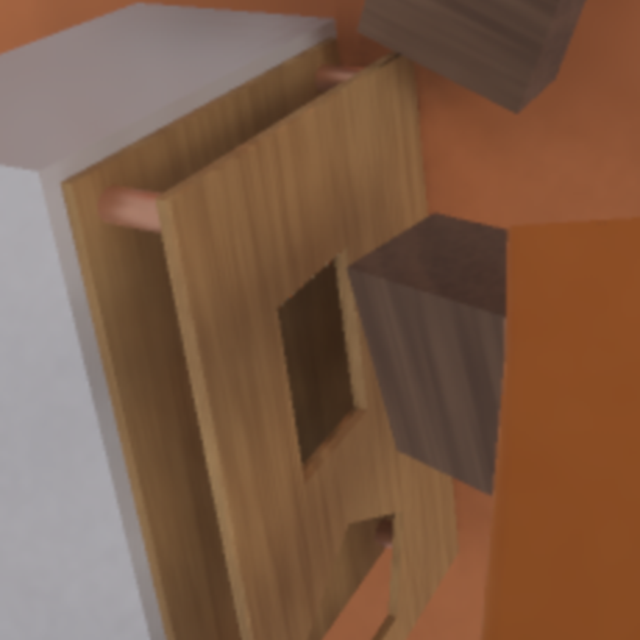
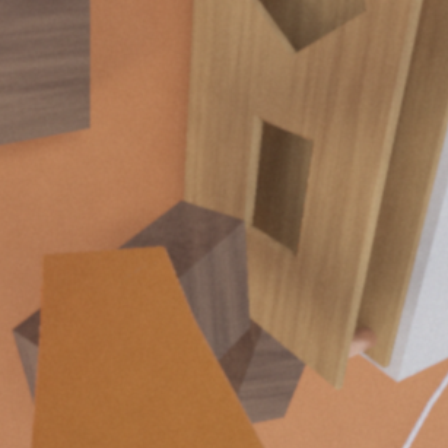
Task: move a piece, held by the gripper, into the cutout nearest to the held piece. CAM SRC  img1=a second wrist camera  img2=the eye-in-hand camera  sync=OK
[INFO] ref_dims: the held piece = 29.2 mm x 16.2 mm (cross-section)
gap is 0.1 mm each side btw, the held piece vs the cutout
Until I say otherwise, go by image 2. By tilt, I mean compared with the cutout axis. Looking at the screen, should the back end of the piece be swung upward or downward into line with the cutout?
upward
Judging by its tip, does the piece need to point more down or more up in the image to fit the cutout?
down
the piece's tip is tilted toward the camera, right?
no
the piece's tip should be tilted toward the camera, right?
yes
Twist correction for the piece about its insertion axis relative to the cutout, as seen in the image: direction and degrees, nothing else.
clockwise 2.5°
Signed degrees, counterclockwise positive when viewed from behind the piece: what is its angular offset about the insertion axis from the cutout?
+2.5
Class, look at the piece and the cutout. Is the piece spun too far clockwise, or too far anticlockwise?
anticlockwise
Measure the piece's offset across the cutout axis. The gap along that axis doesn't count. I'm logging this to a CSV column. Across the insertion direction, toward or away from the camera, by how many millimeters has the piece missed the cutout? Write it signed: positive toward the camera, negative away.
-5
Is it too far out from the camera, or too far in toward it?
Too far out from the camera, 5 mm.
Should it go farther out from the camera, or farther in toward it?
Farther in toward the camera, 5 mm.
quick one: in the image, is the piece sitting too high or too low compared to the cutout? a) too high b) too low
b
